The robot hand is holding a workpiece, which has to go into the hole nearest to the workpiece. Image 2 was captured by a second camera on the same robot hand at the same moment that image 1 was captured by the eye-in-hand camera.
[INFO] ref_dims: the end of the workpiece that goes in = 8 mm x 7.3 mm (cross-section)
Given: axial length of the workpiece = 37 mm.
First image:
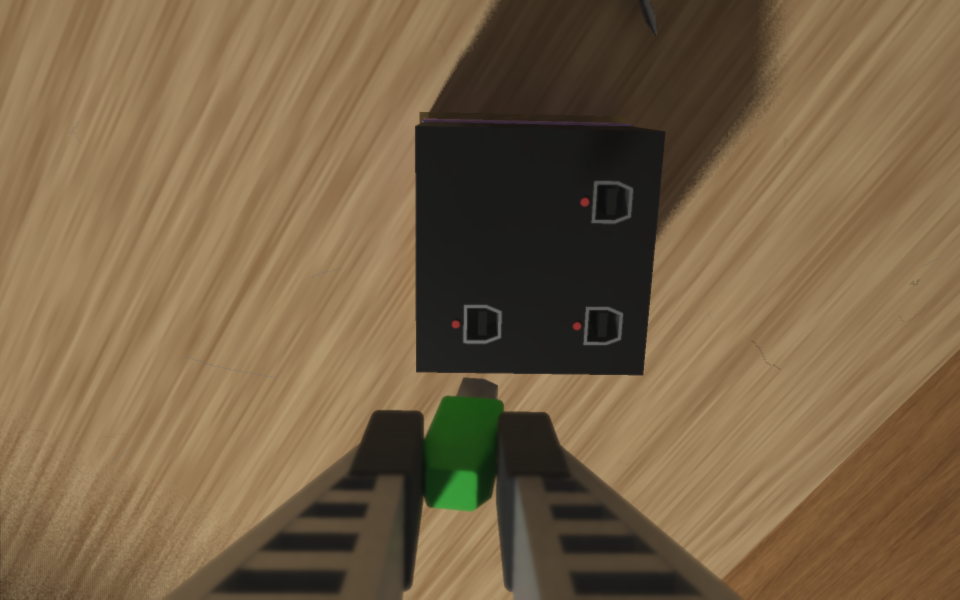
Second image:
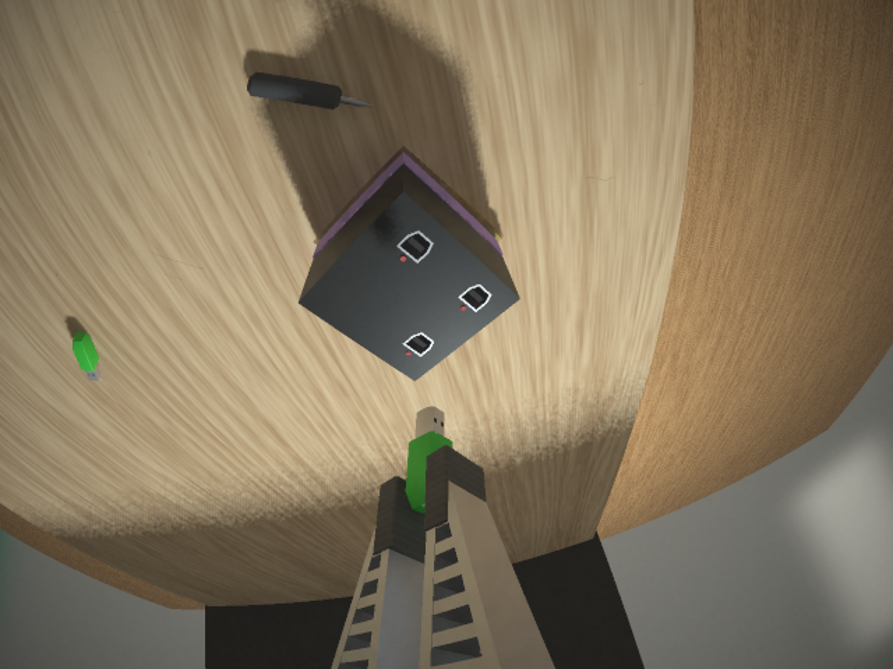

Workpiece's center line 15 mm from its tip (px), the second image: [430, 449]
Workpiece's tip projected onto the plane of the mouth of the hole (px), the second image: [426, 351]
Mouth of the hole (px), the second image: [419, 343]

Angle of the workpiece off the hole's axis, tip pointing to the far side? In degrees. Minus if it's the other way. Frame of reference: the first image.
0
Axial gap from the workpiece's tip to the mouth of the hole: 0.034 m
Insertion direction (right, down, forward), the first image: [-0.02, -0.27, 0.96]

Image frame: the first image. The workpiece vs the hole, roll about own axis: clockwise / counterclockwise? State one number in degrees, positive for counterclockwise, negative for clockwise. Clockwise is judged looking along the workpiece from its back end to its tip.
0
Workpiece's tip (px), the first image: [480, 395]

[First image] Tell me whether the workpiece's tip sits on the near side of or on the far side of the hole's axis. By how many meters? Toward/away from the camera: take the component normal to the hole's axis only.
Far side, 0.005 m

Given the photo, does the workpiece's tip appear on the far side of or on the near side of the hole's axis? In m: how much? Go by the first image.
Far side, 0.005 m
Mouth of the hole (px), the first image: [482, 324]
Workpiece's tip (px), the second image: [431, 412]

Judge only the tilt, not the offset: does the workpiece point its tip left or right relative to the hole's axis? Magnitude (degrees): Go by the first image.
Right, 9°

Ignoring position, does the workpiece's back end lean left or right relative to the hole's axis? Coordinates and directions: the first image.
Left

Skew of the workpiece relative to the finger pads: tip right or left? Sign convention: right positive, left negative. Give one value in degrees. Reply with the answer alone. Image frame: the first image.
8
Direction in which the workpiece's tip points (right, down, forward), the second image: [0.01, -0.70, 0.71]
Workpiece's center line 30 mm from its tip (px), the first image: [457, 468]
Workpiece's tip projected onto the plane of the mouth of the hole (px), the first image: [477, 342]
